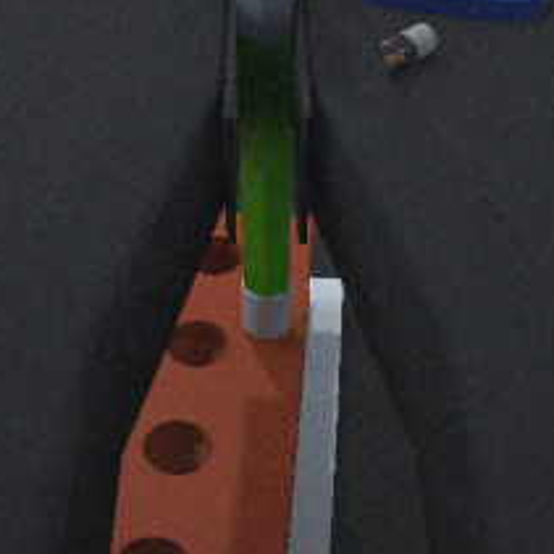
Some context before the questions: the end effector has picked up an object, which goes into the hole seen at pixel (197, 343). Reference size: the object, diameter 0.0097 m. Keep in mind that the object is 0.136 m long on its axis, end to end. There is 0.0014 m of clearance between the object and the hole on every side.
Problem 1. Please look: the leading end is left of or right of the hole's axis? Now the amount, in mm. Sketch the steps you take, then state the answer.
Leading end at [267, 323], hole at [197, 343]
Gap along the axis ≈ 1.3 mm
Pushed straight in, it lands at [267, 327]
Its miss has a component of 69.9 px right
Scale that way ≈ 5.05 px/mm
Offset = 69.9 / 5.05 = 13.8 mm
Final answer: 13.8 mm right
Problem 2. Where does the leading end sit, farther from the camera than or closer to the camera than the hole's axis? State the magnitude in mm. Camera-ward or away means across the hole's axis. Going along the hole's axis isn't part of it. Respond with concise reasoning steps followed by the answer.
Leading end at [267, 323], hole at [197, 343]
Gap along the axis ≈ 1.3 mm
Pushed straight in, it lands at [267, 327]
Its miss has a component of 14.8 px farther from the camera
Scale that way ≈ 3.72 px/mm
Offset = 14.8 / 3.72 = 4.0 mm
Final answer: 4.0 mm farther
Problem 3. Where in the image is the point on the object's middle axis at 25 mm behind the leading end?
[266, 240]
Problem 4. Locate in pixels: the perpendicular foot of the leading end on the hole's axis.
[197, 339]
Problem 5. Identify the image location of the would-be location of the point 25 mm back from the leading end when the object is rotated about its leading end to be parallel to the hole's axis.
[268, 240]
